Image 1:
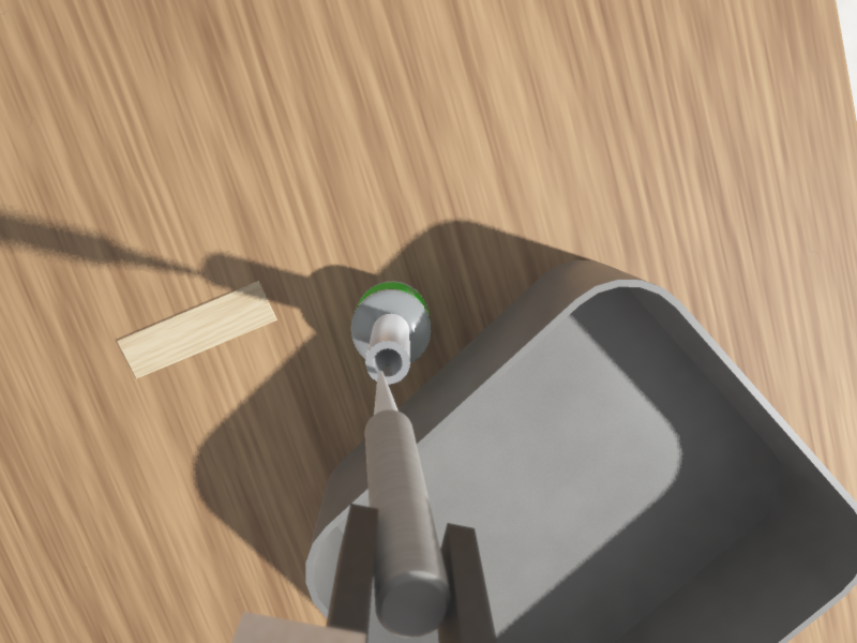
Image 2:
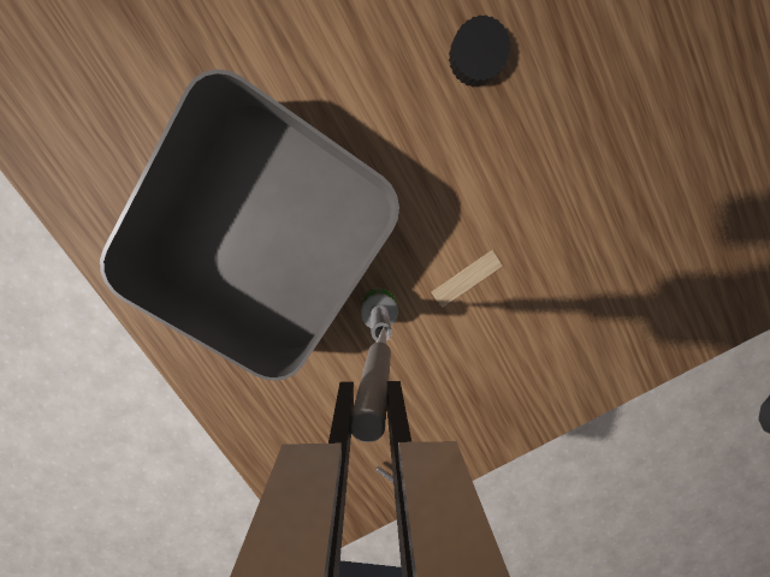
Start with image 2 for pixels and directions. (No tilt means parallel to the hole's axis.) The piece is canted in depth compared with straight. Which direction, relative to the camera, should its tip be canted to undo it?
Toward the camera

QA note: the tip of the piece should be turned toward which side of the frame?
Left

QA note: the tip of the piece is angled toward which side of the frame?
Right

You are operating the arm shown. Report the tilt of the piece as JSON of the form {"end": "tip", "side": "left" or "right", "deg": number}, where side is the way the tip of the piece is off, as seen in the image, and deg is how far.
{"end": "tip", "side": "right", "deg": 5}

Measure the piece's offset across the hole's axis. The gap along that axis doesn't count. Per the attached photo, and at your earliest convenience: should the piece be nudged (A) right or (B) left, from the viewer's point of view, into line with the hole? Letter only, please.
B

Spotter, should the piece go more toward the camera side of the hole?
No
